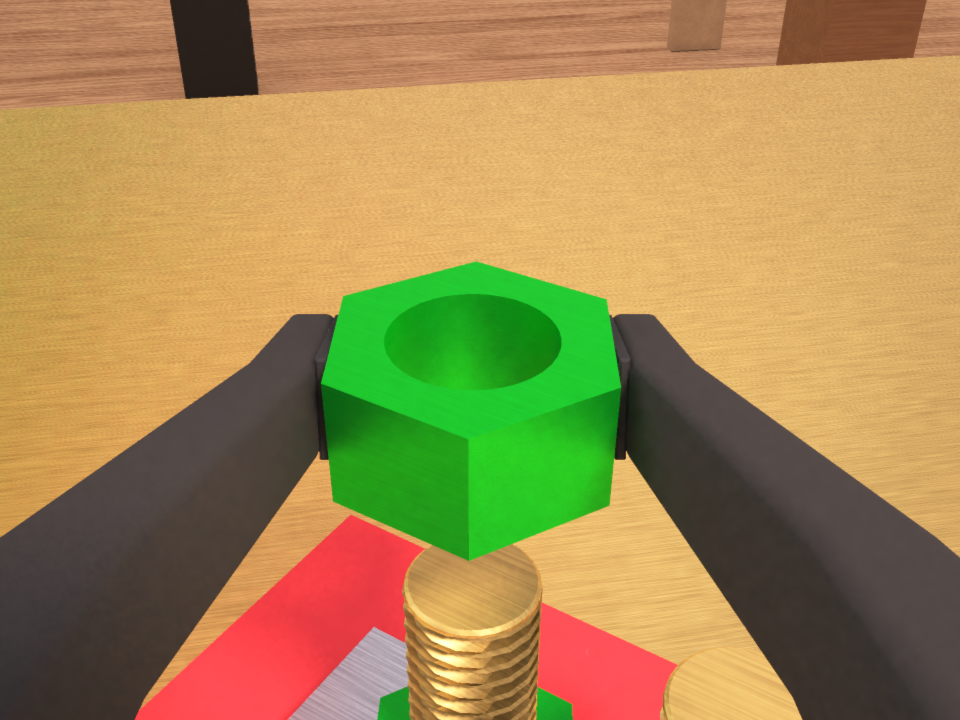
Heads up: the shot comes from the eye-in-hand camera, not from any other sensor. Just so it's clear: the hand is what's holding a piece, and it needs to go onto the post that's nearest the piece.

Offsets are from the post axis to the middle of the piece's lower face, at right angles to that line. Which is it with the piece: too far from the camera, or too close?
Too close to the camera, 4 mm.

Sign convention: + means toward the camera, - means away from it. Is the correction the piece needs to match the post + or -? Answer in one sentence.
The correction is -.
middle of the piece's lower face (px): (472, 454)
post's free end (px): (472, 579)
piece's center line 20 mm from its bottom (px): (472, 341)
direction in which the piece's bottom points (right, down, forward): [0.00, 0.83, 0.56]
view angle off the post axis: 44.2 degrees
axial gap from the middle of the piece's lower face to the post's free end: 30 mm
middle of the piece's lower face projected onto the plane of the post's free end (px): (473, 596)
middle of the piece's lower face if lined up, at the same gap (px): (472, 438)
